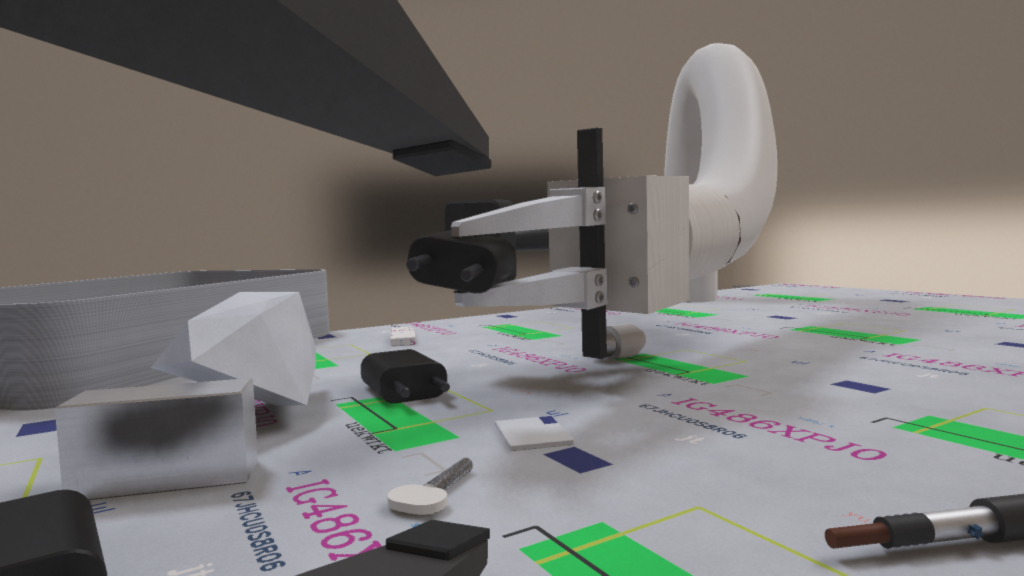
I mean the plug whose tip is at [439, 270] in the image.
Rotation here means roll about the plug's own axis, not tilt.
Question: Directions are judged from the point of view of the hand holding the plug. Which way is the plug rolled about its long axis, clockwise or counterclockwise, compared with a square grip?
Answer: Counterclockwise
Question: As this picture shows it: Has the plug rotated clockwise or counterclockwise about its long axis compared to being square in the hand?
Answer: Clockwise
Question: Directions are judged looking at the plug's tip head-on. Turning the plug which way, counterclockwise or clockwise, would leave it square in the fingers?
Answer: Counterclockwise
